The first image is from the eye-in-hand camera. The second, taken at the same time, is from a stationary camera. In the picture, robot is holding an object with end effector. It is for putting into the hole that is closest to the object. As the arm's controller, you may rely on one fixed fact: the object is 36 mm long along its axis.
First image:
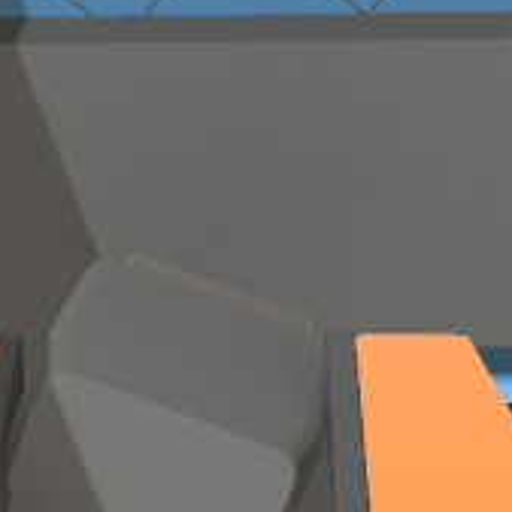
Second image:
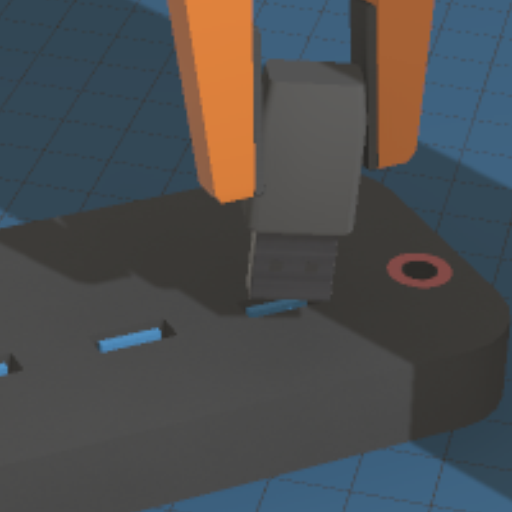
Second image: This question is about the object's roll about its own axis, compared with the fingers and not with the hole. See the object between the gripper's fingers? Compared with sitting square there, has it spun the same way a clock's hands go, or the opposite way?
It has spun the same way as a clock's hands, by 21°.

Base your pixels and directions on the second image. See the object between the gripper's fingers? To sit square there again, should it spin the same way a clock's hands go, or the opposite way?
It should spin the opposite way to a clock's hands, by 21°.

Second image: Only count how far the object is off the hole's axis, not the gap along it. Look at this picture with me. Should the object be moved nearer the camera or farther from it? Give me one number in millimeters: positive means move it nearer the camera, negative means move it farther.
-6.2 mm

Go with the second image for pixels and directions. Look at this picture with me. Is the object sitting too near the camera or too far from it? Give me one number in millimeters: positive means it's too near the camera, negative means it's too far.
+6.2 mm

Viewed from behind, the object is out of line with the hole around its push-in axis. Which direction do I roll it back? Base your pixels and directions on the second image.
Counterclockwise

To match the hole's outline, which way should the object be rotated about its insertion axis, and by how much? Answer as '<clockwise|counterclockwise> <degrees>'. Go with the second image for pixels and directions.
counterclockwise 21

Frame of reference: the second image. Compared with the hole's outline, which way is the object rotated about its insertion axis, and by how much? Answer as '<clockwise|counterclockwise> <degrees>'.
clockwise 21

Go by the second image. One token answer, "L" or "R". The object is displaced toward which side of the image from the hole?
R

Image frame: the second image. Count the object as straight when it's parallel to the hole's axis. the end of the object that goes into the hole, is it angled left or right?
left

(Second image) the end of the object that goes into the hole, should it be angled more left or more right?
right
